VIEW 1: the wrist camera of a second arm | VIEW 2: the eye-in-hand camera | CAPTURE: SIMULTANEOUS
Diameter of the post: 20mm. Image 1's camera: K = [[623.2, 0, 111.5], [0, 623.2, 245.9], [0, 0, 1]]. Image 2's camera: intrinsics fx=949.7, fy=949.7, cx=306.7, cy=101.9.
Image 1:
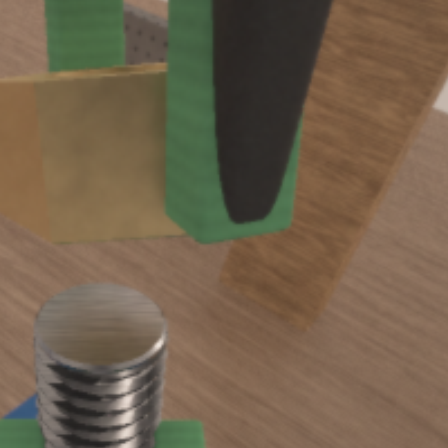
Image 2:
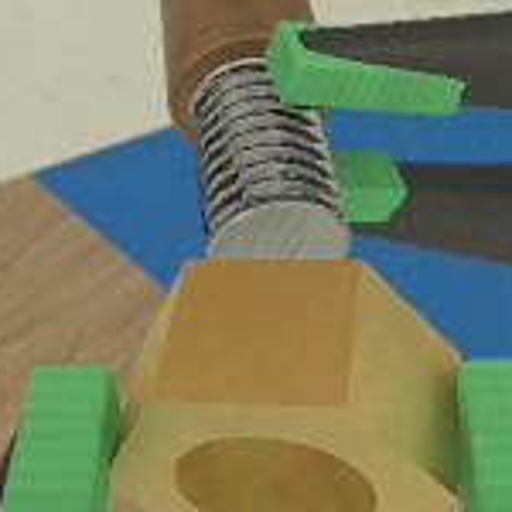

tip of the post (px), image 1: [100, 320]
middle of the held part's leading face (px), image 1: [137, 203]
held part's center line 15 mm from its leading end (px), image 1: [129, 85]
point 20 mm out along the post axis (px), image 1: [102, 197]
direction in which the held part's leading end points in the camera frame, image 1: [0.08, 0.95, 0.30]
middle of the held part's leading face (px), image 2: [296, 347]
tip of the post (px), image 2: [279, 254]
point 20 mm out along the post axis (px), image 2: [304, 387]
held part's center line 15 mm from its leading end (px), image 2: [277, 472]
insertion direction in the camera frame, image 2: [-0.16, -0.65, 0.74]
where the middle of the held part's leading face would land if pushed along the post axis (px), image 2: [274, 229]
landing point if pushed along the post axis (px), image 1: [131, 311]
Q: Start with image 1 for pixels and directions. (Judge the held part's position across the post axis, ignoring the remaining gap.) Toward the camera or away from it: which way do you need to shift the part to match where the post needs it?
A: Toward
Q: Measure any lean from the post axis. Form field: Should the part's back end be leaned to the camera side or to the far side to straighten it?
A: The back end should be leaned 15° to the camera side.
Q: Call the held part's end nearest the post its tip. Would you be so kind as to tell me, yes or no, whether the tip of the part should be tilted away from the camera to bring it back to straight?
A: Yes
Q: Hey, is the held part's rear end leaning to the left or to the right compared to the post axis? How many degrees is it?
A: left, 6°
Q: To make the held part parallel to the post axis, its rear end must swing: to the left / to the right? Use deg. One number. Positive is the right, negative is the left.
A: 6
